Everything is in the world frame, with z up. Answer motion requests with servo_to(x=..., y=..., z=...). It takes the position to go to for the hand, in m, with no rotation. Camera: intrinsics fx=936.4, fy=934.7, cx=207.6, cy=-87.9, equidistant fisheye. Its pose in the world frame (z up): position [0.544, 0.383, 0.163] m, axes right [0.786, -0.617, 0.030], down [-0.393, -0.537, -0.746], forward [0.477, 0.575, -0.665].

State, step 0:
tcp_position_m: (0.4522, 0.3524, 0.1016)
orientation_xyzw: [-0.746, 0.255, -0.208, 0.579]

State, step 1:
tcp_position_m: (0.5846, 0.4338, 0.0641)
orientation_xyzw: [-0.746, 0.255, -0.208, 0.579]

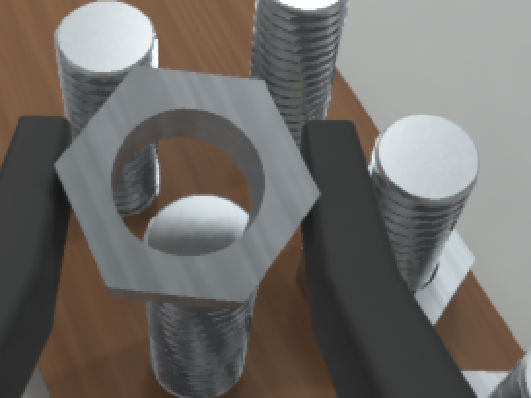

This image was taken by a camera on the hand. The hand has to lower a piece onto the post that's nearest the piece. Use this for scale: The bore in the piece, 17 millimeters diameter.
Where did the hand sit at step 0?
(0.4522, 0.3524, 0.1016)
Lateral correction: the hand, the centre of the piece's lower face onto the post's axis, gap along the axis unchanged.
servo_to(x=0.5861, y=0.4310, z=0.0641)
